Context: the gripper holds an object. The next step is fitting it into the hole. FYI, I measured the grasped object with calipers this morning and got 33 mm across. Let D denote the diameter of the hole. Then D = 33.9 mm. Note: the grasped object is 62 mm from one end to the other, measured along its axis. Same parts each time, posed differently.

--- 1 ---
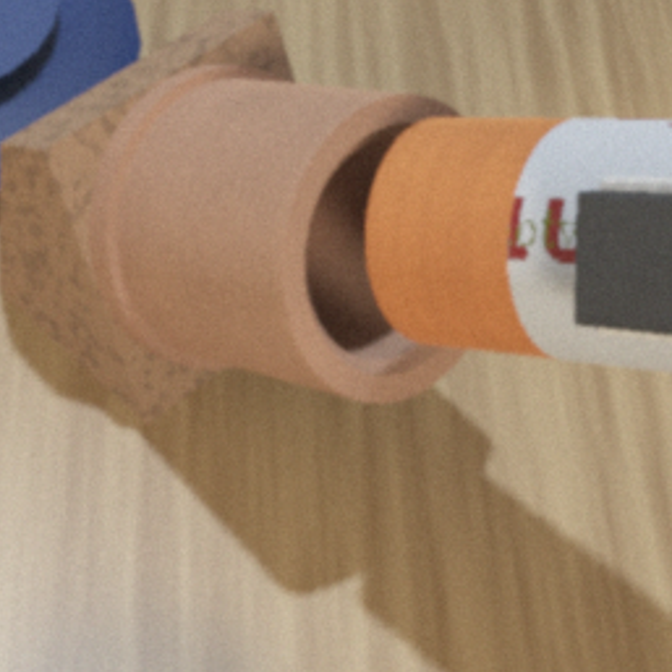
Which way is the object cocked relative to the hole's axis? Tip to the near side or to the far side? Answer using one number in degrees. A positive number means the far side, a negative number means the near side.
-6.9

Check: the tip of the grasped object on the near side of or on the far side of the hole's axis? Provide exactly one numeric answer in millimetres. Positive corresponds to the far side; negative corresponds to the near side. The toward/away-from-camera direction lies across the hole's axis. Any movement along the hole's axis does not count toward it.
-0.8

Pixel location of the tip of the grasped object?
(434, 231)

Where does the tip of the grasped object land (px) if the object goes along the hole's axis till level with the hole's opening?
(399, 225)

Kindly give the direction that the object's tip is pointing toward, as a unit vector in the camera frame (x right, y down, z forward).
[-0.70, -0.07, 0.71]

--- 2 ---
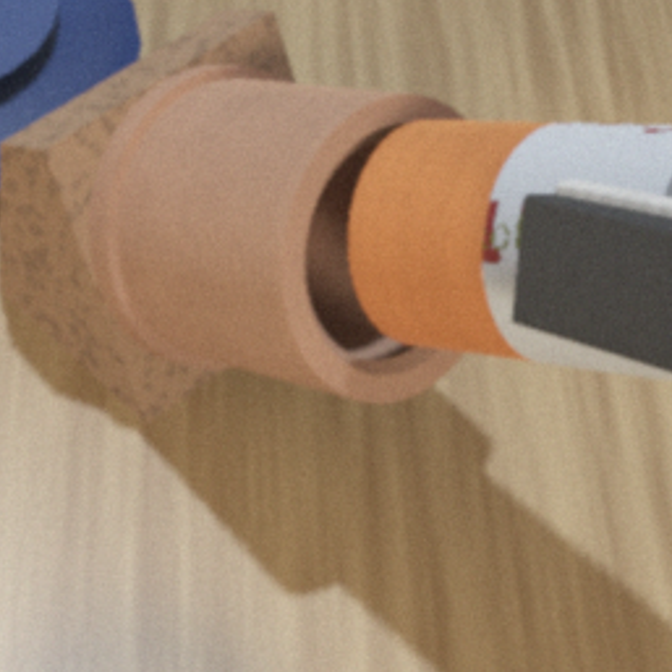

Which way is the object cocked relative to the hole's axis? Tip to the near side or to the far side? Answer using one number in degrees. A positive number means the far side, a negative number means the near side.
-4.2

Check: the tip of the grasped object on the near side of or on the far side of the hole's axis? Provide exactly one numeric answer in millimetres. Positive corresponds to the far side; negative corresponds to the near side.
-0.5

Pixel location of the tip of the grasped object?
(421, 232)

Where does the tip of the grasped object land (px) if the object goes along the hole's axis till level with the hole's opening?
(399, 229)

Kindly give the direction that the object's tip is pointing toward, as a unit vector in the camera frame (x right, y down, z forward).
[-0.66, -0.08, 0.75]

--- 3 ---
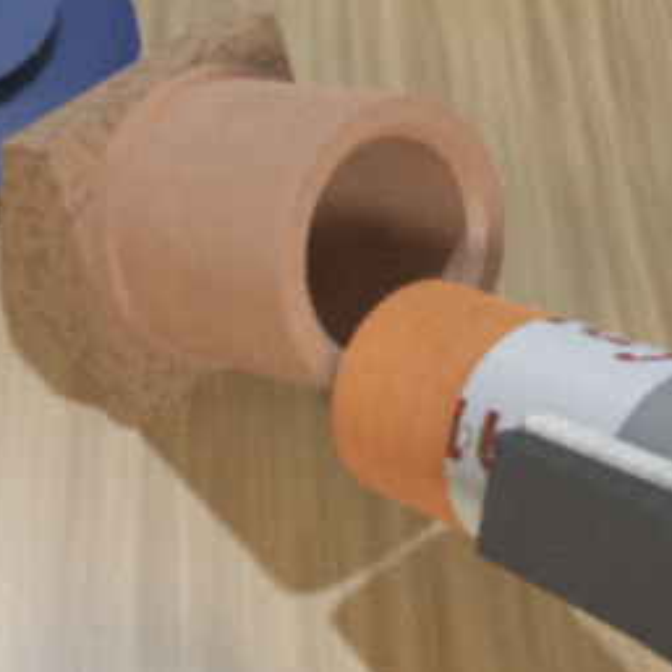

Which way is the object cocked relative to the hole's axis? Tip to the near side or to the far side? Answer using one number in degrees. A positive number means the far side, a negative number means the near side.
1.2

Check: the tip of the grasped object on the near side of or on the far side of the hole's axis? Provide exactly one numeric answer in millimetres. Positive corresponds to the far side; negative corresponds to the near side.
5.7

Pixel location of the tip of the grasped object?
(415, 387)

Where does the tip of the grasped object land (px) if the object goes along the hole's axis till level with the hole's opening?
(396, 382)

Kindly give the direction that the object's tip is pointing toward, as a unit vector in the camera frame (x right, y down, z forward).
[-0.56, -0.22, 0.80]

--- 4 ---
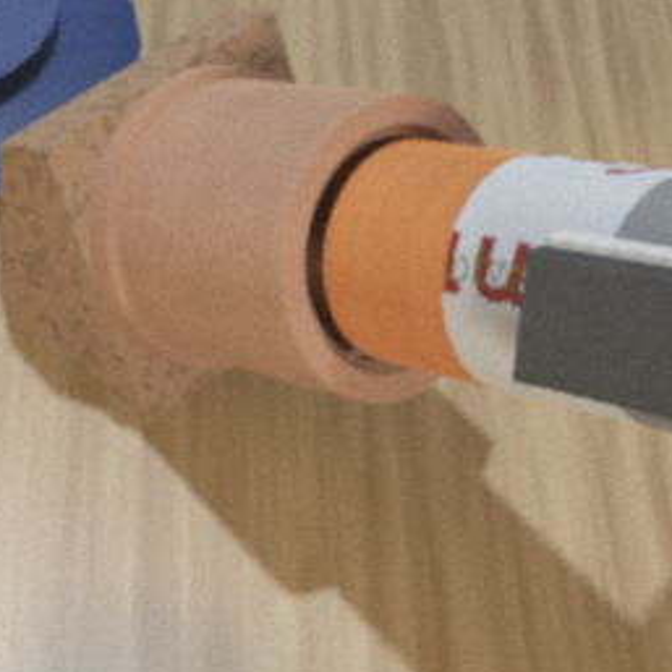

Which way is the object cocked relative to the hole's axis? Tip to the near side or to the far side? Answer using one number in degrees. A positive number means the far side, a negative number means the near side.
0.2

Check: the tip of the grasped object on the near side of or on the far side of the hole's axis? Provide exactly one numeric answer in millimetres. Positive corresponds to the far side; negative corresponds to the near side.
-0.1

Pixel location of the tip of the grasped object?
(404, 250)

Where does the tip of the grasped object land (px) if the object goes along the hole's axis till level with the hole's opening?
(398, 249)

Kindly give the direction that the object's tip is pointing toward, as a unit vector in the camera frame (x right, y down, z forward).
[-0.59, -0.14, 0.79]

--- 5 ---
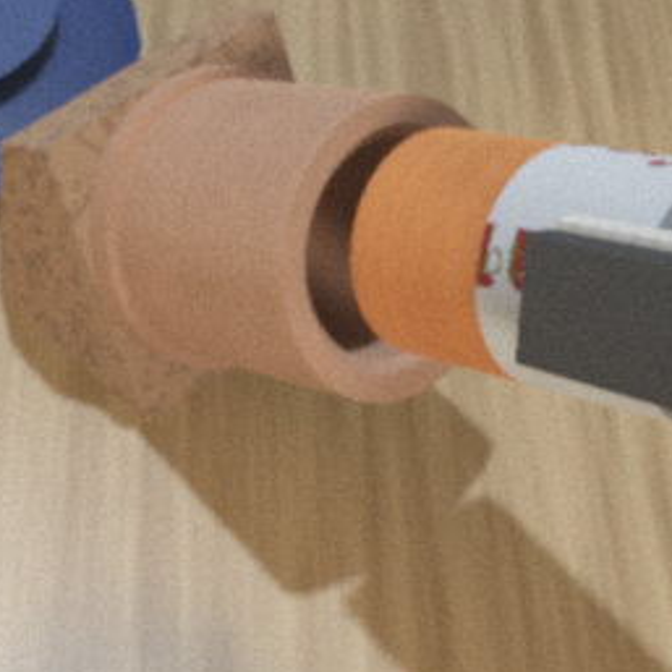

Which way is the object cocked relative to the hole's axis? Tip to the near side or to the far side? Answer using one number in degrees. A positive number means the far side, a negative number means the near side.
0.2

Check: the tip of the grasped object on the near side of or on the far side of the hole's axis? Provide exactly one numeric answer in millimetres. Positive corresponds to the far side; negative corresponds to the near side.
-2.4

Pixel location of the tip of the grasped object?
(433, 241)

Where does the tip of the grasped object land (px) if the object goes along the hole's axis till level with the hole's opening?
(390, 233)

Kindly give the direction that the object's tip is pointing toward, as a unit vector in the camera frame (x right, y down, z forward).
[-0.59, -0.15, 0.79]

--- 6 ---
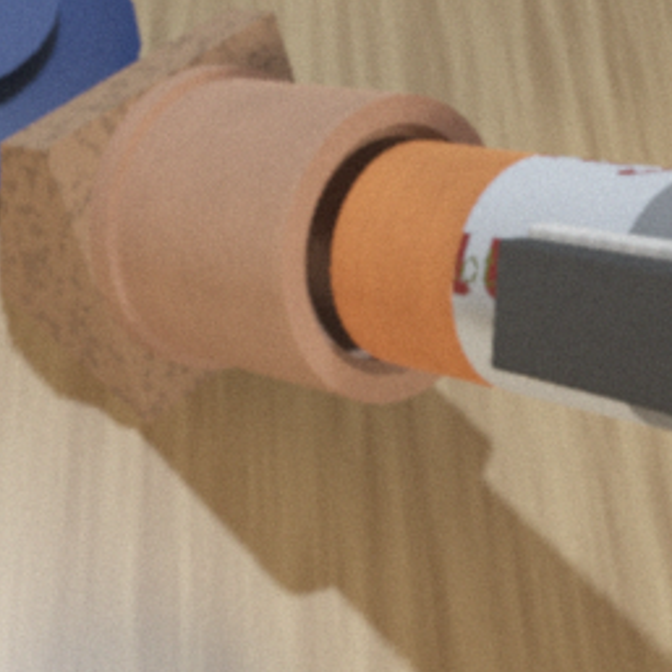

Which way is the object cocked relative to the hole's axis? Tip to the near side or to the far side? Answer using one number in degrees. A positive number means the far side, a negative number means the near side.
0.0

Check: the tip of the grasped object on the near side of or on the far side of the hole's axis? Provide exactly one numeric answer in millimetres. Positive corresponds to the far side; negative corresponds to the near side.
0.0

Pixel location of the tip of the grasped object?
(411, 252)

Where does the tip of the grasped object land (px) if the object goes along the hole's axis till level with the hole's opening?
(398, 250)

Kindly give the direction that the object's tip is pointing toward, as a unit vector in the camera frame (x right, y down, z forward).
[-0.59, -0.14, 0.79]

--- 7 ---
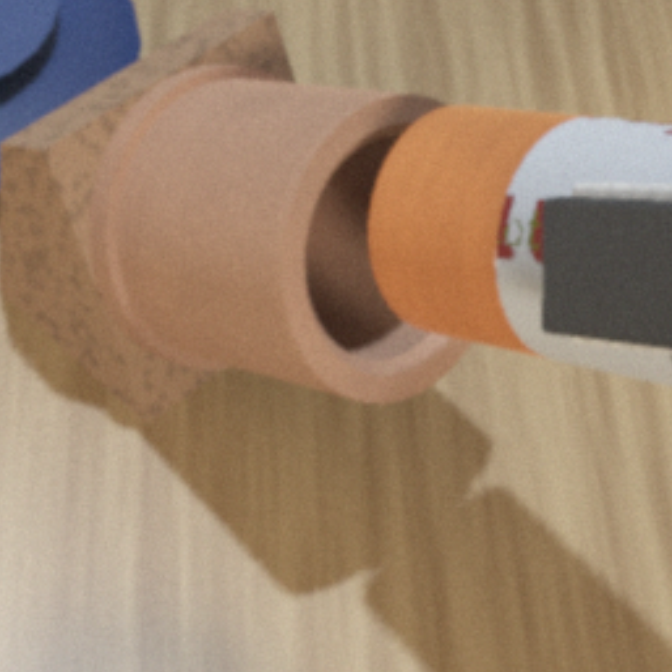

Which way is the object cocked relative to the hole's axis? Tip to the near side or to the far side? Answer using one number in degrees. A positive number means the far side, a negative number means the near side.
0.0

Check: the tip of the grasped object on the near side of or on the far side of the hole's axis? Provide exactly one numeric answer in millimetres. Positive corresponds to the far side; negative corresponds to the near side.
-0.8

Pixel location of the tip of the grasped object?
(449, 219)

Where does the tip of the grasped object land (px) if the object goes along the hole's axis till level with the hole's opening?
(401, 211)

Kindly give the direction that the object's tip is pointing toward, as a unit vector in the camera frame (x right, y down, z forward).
[-0.59, -0.14, 0.79]

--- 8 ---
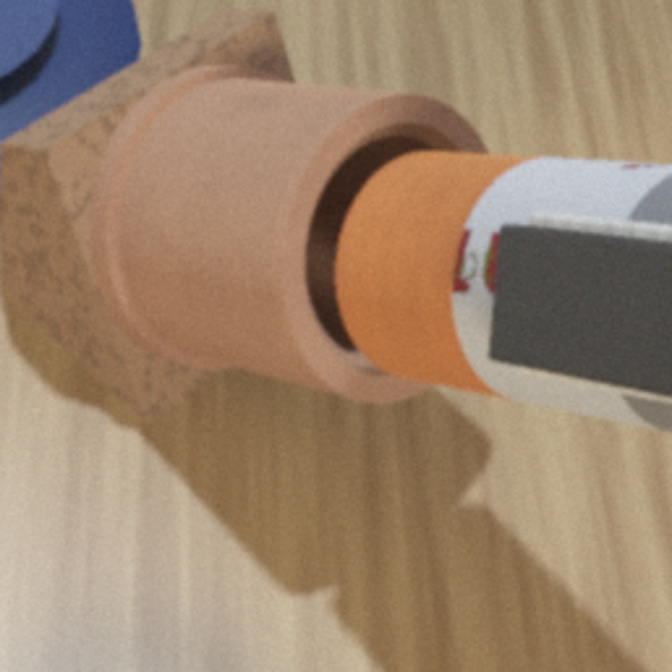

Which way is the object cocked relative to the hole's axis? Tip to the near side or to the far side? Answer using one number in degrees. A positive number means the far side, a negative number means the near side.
4.0

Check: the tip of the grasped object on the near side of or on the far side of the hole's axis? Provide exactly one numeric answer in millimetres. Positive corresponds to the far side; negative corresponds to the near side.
-2.8

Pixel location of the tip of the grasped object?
(422, 265)

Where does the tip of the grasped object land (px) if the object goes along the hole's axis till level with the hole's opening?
(383, 258)

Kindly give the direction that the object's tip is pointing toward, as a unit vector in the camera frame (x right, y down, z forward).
[-0.54, -0.09, 0.83]
